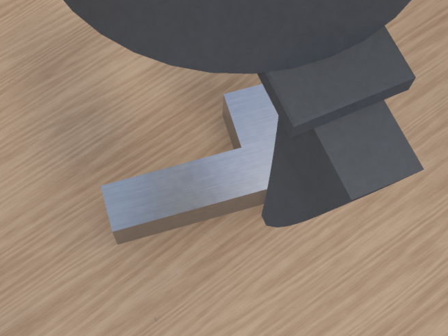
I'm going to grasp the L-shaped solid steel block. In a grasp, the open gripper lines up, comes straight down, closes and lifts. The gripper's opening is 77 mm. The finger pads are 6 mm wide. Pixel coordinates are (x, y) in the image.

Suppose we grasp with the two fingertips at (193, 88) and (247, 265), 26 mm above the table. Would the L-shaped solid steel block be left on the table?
Yes.
